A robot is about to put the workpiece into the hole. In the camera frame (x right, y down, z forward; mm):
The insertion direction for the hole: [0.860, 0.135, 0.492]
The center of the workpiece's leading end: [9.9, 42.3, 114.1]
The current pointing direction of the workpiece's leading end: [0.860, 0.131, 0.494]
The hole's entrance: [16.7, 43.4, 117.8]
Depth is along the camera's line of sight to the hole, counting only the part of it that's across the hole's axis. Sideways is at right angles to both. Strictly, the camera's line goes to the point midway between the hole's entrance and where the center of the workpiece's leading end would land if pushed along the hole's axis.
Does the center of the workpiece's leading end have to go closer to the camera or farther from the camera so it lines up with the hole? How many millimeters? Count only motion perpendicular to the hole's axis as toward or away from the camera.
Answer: closer, 0.1 mm

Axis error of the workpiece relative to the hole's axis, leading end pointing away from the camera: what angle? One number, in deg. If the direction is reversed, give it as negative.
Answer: 0

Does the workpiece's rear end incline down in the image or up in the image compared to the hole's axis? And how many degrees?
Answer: 0 degrees
